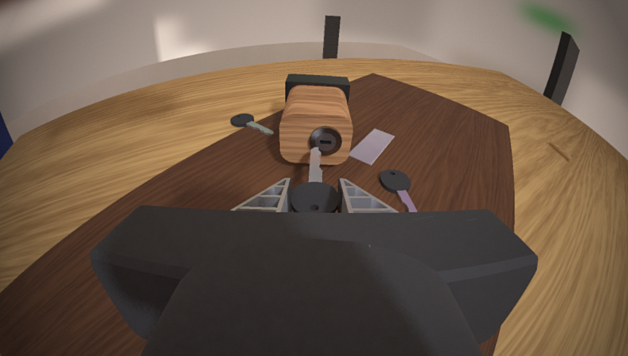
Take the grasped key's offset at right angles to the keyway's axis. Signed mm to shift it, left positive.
-5.5 mm
